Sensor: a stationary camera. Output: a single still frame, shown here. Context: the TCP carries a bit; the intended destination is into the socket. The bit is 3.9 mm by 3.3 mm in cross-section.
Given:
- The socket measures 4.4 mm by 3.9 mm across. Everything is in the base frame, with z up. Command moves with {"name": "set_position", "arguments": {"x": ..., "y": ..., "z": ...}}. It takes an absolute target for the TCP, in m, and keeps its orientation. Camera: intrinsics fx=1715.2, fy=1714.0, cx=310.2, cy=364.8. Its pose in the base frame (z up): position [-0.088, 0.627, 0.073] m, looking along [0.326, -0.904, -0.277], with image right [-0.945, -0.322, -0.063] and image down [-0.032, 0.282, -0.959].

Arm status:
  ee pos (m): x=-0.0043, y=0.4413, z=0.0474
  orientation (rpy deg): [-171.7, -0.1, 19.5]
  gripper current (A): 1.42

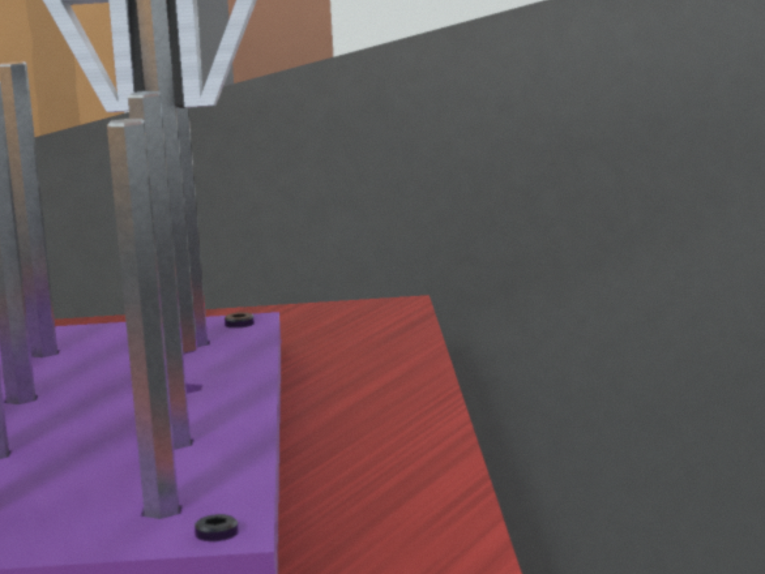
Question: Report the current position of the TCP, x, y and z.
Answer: x=-0.0043, y=0.4413, z=0.0474
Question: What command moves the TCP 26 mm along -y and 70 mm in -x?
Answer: {"name": "set_position", "arguments": {"x": -0.0743, "y": 0.4153, "z": 0.0474}}
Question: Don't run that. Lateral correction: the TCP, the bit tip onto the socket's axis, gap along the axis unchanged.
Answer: {"name": "set_position", "arguments": {"x": -0.0042, "y": 0.4413, "z": 0.0474}}
